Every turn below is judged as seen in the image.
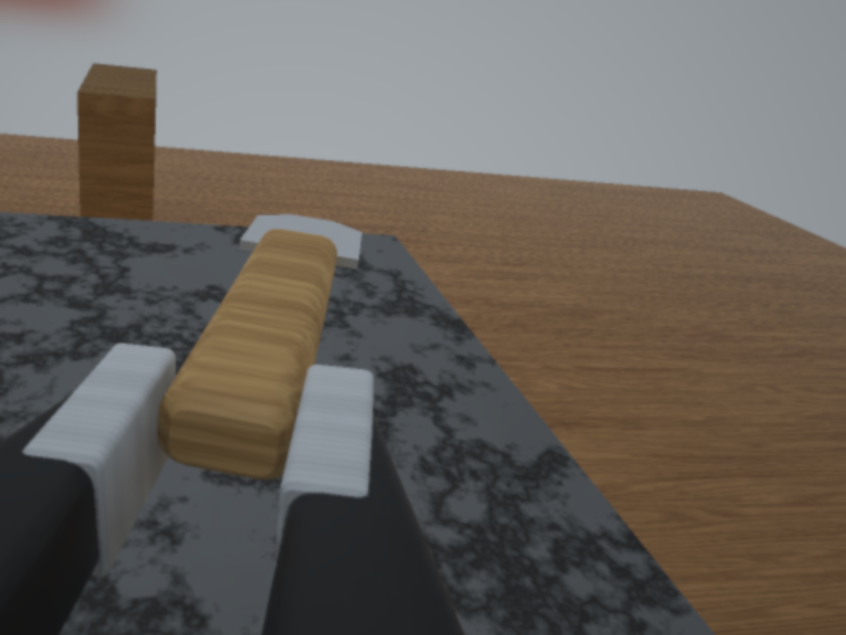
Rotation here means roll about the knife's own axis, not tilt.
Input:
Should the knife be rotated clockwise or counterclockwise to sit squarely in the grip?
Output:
Counterclockwise
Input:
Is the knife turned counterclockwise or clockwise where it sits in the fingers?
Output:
Clockwise
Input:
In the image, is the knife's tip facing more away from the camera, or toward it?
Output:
Away
